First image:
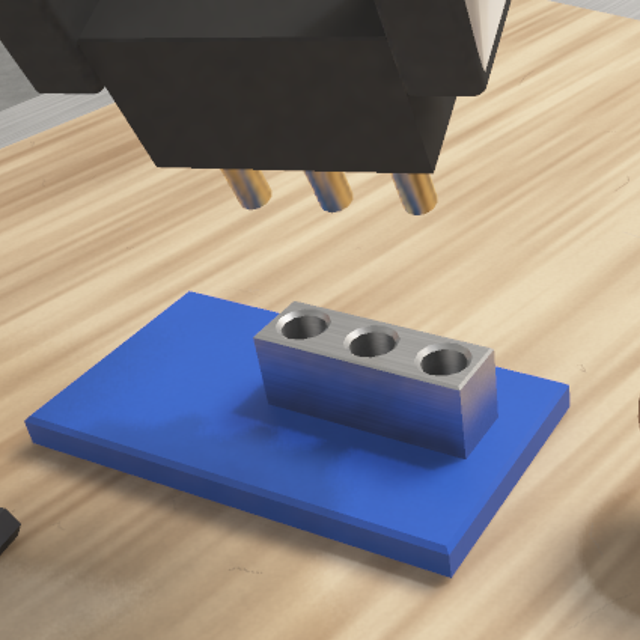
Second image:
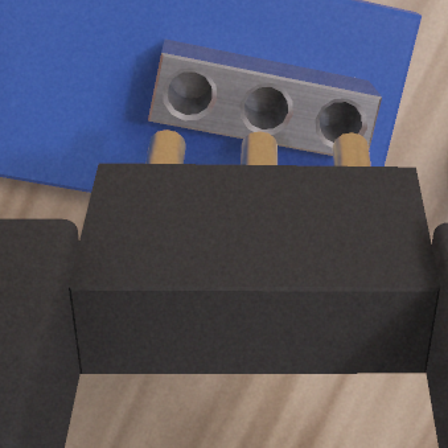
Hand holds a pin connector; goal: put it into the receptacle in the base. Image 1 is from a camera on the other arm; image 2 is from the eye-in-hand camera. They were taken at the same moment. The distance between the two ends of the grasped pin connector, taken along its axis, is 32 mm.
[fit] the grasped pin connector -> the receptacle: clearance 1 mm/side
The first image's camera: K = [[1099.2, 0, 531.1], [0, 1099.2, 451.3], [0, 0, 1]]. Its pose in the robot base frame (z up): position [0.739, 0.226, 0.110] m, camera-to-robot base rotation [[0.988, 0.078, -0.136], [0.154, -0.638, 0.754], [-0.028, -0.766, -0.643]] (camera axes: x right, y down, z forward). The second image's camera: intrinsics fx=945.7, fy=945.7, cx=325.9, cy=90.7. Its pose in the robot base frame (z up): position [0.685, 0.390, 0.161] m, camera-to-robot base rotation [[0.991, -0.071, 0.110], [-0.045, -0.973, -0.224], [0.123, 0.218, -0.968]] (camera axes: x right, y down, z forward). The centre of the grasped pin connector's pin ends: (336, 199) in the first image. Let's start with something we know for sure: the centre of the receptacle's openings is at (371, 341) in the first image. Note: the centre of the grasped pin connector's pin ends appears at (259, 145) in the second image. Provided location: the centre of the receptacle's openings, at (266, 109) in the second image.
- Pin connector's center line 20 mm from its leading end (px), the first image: (283, 84)
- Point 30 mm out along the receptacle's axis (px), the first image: (343, 149)
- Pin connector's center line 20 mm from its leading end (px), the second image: (257, 251)
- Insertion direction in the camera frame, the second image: [-0.12, -0.22, 0.97]
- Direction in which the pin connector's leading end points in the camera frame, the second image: [-0.05, -0.56, 0.83]
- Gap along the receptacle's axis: 22 mm
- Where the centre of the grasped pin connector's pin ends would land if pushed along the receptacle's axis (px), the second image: (251, 106)
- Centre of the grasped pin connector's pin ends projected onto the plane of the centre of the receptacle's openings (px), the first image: (357, 337)
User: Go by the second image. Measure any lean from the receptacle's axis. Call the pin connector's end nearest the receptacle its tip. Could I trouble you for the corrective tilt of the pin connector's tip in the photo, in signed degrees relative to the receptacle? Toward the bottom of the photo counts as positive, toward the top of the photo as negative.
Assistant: +21°
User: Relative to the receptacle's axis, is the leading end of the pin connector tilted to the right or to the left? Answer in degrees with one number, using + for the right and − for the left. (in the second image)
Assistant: 4
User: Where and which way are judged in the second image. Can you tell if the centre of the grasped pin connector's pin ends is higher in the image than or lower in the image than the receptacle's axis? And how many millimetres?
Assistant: Higher, 1 mm
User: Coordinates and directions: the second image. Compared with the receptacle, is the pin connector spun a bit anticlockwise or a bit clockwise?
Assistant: anticlockwise
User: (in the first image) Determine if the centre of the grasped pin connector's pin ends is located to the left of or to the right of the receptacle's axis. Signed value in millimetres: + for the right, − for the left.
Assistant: -2
